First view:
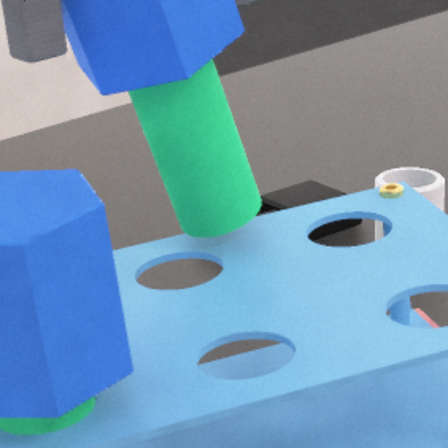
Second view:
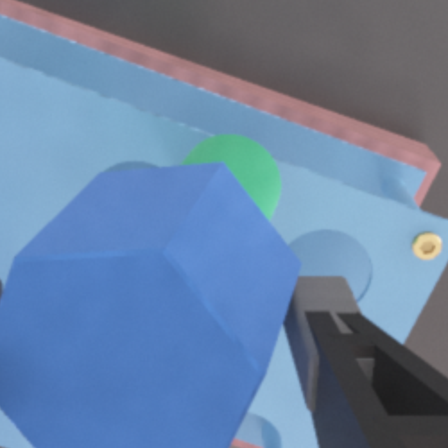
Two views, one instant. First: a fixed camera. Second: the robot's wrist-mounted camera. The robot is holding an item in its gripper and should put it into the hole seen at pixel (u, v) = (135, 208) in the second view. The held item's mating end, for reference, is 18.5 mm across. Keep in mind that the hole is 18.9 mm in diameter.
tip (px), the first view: (220, 212)
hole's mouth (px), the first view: (179, 270)
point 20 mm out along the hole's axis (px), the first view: (165, 181)
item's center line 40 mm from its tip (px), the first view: (160, 48)
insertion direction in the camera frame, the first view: [0.10, 0.86, 0.51]
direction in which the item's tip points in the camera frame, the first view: [0.28, 0.74, 0.61]
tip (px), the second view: (230, 183)
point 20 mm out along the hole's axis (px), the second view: (129, 249)
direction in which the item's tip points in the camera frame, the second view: [0.27, -0.38, 0.88]
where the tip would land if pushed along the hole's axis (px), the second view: (229, 174)
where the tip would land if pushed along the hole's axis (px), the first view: (223, 234)
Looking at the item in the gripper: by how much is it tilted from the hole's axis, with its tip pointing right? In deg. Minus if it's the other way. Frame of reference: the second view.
13
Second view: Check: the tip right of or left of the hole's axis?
right
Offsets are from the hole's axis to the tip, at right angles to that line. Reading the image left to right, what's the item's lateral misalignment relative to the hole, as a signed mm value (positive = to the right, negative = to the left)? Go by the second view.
+17.5 mm
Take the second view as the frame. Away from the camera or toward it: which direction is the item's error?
Toward the camera.
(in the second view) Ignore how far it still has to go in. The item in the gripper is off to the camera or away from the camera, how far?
To the camera, 7.0 mm.
